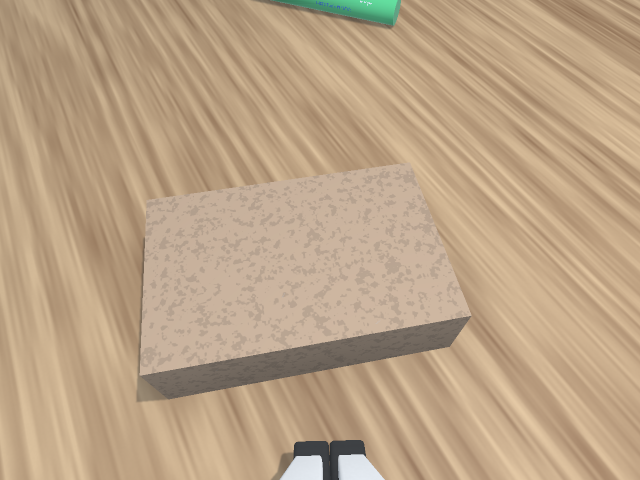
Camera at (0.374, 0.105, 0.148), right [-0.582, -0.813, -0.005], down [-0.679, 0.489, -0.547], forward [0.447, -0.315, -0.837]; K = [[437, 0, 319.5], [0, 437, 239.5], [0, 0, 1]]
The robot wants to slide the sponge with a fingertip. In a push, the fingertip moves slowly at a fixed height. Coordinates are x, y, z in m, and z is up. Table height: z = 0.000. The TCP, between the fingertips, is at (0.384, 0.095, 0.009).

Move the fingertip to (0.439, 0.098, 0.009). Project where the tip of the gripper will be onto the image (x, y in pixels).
(225, 325)

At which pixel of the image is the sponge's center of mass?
(297, 272)

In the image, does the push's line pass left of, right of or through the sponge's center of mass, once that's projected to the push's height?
Left of it

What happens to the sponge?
It slides, and turns clockwise by about 25° (seen from above).

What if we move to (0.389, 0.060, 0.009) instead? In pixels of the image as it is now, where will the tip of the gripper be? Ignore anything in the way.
(410, 379)

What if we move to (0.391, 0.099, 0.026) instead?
(299, 445)

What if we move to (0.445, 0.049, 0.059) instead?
(336, 148)

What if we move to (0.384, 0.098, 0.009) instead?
(321, 473)
